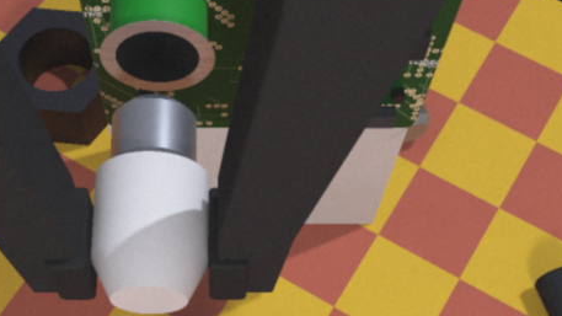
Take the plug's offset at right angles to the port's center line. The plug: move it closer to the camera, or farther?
Farther
